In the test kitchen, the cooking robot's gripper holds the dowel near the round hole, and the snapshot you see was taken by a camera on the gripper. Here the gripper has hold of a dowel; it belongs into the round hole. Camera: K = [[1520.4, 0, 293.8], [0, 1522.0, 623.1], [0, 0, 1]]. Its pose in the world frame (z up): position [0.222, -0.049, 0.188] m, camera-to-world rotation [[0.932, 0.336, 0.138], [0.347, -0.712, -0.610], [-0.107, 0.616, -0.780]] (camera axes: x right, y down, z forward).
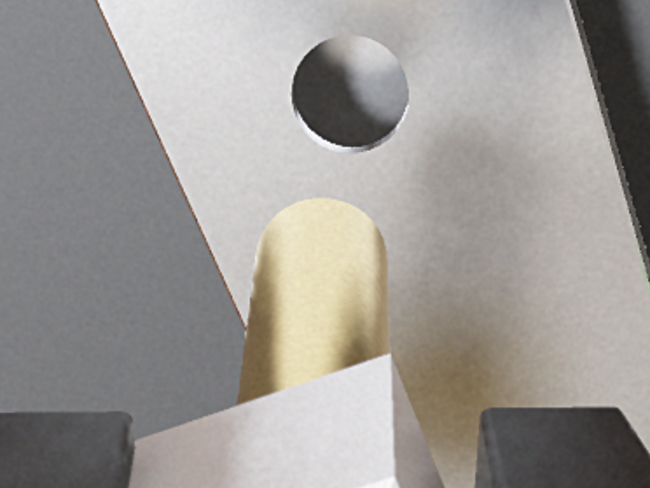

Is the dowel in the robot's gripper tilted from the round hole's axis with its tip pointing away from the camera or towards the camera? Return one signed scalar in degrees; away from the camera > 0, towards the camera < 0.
+1
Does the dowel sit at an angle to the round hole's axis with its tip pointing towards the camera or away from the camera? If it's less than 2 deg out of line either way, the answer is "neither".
neither
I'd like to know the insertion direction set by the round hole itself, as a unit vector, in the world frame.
[0.00, 0.00, -1.00]
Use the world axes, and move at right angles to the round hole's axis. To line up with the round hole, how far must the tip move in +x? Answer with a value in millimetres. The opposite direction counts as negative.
-1.5
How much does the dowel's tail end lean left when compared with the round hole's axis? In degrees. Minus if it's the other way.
-4
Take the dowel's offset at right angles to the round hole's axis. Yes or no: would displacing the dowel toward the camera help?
Yes
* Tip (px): (321, 261)
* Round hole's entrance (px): (349, 95)
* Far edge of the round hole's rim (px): (337, 151)
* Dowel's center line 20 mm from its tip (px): (316, 366)
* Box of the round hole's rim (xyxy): [291, 35, 408, 153]
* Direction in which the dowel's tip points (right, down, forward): [0.04, -0.62, 0.78]
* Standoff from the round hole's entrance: 32.2 mm
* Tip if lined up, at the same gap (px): (322, 217)
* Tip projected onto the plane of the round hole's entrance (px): (348, 134)
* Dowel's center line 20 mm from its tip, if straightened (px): (298, 365)
